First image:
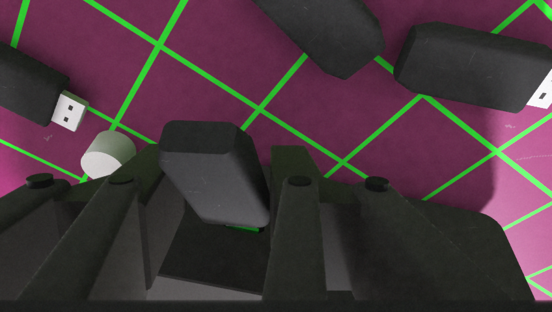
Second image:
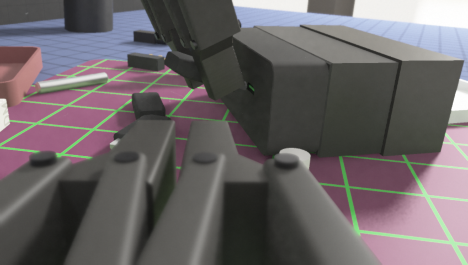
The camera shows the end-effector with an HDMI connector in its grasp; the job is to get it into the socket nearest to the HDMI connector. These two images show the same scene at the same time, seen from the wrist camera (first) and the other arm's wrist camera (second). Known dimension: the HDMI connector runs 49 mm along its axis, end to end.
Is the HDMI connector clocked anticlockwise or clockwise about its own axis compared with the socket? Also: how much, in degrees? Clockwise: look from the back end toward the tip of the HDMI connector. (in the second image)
Clockwise, 1°
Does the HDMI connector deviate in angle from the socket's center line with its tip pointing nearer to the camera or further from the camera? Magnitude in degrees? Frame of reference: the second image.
Further, 23°
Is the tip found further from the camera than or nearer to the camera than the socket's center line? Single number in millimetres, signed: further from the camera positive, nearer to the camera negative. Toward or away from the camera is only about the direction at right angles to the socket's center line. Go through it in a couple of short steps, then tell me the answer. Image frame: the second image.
The second image: tip at (240,83), socket at (250,88)
The first image: tip at (242,220), socket at (242,225)
Let g be the gap along the axis, d the offset away from the second image's camera, and s the offset downward in the second image
s ≈ -3.2 mm
In the second image it looks 5.9 mm out along the axis: 0.95 g + 0.3 d = 5.9
In the first image it looks -0.5 mm across the axis (right is positive): 0.94 d - 0.34 s = -0.5
Solving: g = 6.7 mm, d = -1.7 mm
Answer: -1.7
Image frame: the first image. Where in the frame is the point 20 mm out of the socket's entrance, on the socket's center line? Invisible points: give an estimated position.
(253,184)
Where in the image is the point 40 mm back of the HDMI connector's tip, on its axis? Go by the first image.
(209,158)
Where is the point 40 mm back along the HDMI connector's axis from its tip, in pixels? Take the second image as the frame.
(186,65)
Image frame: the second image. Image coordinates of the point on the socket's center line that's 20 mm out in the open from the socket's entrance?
(219,88)
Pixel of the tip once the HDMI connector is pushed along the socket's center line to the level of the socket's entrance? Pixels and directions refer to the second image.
(251,83)
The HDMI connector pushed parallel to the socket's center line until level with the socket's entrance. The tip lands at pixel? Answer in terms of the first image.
(239,233)
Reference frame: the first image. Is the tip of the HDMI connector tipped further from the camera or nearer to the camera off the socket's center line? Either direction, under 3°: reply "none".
Further
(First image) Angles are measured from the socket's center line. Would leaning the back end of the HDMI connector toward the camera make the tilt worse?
Yes
